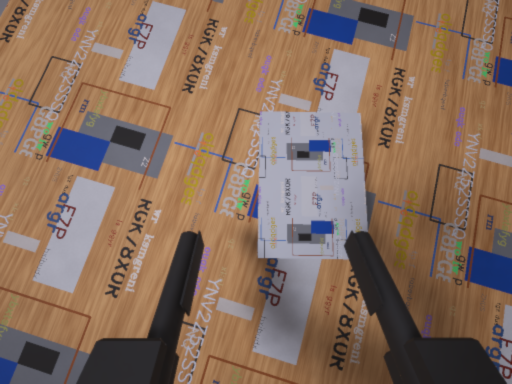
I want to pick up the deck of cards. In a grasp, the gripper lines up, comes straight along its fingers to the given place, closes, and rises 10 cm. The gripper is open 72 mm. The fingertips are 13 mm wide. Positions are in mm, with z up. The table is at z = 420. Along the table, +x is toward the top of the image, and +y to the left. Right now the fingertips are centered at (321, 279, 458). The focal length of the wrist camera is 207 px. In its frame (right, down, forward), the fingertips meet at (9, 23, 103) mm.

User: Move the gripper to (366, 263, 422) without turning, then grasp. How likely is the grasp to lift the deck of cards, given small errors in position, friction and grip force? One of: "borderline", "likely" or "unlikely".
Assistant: unlikely

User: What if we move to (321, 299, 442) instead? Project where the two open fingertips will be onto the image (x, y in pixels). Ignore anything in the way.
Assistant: (174, 236) and (300, 236)

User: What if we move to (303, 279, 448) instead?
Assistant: (206, 271) and (341, 271)
